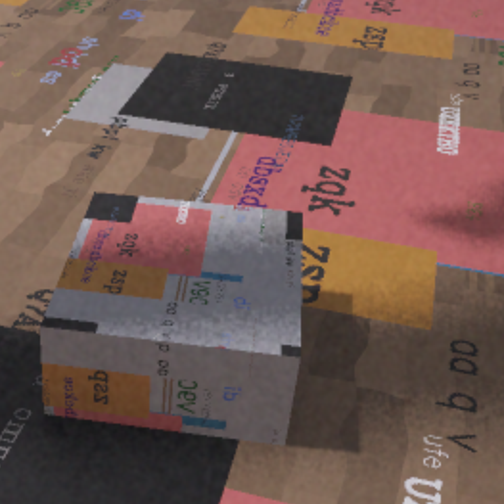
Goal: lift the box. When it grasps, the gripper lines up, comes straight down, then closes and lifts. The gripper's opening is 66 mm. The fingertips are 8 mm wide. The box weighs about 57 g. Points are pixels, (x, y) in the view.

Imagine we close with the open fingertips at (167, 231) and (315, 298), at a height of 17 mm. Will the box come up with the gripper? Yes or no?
No
